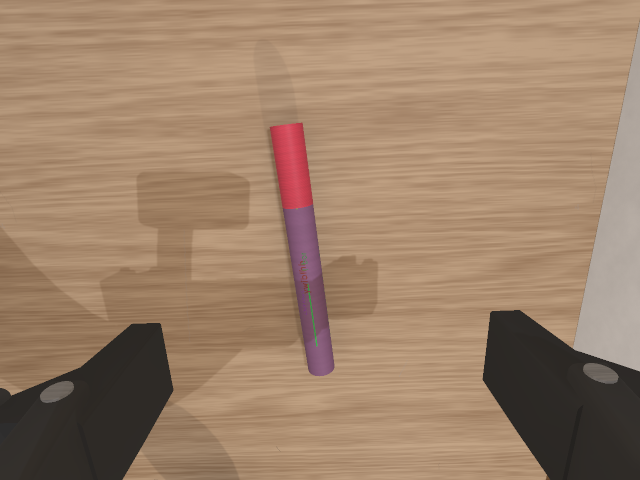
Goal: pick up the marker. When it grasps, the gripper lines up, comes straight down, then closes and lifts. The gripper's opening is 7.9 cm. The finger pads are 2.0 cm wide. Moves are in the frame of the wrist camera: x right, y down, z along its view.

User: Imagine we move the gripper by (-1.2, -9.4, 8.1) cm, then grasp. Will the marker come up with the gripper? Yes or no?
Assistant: No

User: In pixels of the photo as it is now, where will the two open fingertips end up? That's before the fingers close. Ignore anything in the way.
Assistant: (216, 104) and (382, 97)
